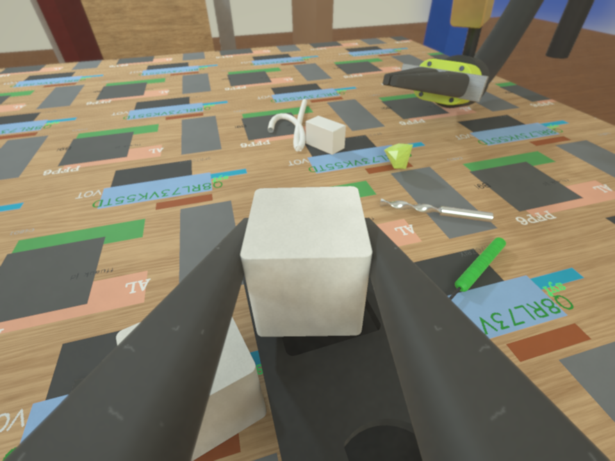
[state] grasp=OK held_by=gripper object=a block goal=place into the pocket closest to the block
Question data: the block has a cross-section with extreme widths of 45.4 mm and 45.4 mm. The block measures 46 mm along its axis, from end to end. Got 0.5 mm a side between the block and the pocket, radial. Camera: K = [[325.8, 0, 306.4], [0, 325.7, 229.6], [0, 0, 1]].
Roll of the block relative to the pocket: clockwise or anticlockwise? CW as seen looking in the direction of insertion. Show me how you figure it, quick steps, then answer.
Across its bottom, its midline runs from (261, 295) to (356, 293)
Matched to the pocket, that would run from (262, 306) to (352, 282)
So it's rolled about 17° clockwise
Answer: Clockwise
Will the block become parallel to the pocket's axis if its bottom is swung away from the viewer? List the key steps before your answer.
If it were straight, the block would be seen about 37° from end-on
It's seen about 40° from end-on
Its back end leans 40 - 37 = 3° away from the viewer, so its bottom points toward the viewer
Answer: Yes
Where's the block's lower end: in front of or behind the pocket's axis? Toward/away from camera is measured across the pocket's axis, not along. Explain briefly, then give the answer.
Bottom at (308, 294), pocket at (320, 302)
Gap along the axis ≈ 8.6 mm
Pushed straight in, it lands at (309, 305)
Its miss has a component of 2.6 px toward the viewer
Scale that way ≈ 1.66 px/mm
Offset = 2.6 / 1.66 = 1.6 mm
Answer: In front
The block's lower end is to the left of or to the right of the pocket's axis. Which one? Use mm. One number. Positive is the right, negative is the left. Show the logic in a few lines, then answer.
Bottom at (308, 294), pocket at (320, 302)
Gap along the axis ≈ 8.6 mm
Pushed straight in, it lands at (309, 305)
Its miss has a component of 11.3 px to the left
Scale that way ≈ 2.0 px/mm
Offset = 11.3 / 2.0 = 5.6 mm
Answer: -5.6
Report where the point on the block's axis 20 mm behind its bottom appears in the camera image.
(307, 265)
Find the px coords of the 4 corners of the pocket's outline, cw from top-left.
(265, 279), (345, 260), (383, 328), (287, 357)
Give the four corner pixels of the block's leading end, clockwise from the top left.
(266, 262), (351, 260), (362, 335), (256, 336)
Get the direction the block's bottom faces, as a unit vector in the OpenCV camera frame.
[0.03, 0.78, 0.63]
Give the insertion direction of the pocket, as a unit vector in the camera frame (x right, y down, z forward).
[0.01, 0.75, 0.66]
